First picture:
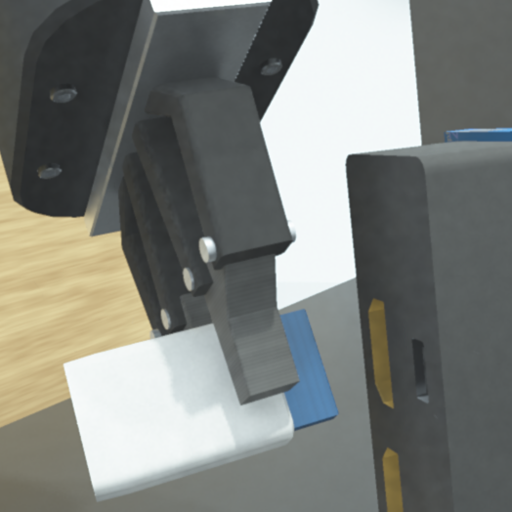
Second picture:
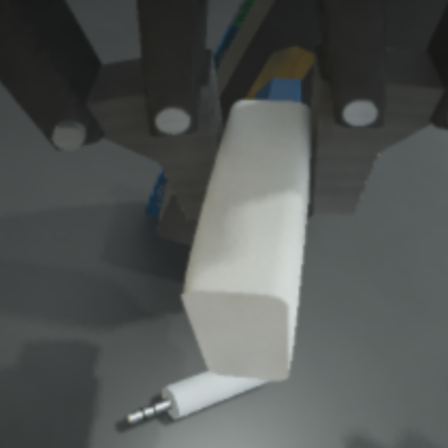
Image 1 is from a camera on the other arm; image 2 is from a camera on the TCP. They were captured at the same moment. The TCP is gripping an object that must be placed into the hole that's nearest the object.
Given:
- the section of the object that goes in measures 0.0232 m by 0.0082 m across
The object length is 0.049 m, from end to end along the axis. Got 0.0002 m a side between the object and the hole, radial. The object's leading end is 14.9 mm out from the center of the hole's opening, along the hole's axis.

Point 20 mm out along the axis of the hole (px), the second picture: [272, 139]
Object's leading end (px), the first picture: [318, 365]
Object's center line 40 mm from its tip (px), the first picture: [126, 419]
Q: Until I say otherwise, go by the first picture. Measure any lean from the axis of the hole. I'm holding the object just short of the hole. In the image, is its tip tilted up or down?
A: Up
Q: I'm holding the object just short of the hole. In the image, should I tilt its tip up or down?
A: Down
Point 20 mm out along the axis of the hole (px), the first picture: [294, 370]
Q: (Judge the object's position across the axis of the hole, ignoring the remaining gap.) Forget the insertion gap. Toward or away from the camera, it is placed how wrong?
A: Too much toward the camera
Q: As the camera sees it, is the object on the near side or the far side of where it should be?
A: the near side
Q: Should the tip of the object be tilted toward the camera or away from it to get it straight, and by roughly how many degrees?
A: Away from the camera, 5°
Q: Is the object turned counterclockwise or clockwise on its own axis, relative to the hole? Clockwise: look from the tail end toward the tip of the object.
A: Counterclockwise
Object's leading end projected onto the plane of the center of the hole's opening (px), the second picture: [279, 89]
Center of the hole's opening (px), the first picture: [380, 351]
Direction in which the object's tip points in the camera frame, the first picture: [0.91, -0.22, 0.34]
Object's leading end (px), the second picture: [278, 125]
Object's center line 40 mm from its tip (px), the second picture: [250, 289]
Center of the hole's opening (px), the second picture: [273, 88]
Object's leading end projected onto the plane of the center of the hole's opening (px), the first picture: [382, 351]
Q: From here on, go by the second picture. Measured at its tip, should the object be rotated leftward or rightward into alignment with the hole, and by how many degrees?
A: Leftward, 6°
